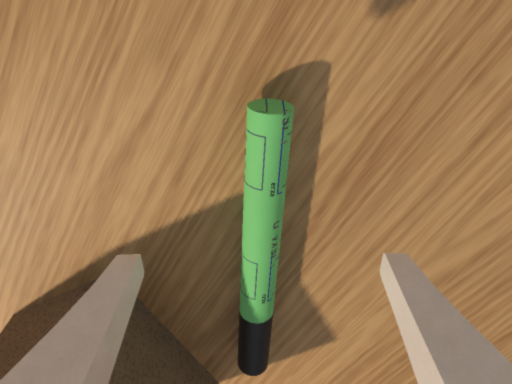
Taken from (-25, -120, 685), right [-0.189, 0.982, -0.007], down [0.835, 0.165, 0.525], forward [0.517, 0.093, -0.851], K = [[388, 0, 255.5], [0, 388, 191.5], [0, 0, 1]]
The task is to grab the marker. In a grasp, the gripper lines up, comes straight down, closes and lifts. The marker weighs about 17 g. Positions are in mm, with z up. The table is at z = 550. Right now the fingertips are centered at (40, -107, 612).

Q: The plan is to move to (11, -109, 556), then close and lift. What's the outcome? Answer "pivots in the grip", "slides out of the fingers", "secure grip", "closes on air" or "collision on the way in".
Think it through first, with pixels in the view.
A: Open fingertips: (183, 84) and (363, 82)
Their height above the table: 6 mm
Way in: clear.
Between the pads: nothing. They close 3 mm to the side of it.
Answer: closes on air

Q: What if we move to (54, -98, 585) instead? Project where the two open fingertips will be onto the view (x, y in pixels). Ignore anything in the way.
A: (190, 244) and (371, 243)

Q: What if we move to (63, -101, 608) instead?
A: (163, 316) and (368, 315)

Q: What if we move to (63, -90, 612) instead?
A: (200, 332) and (409, 332)

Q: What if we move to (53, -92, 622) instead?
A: (192, 339) and (432, 339)

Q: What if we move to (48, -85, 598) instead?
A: (229, 263) and (430, 262)

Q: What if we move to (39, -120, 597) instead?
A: (110, 219) and (325, 217)

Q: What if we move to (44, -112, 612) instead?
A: (124, 273) and (358, 272)
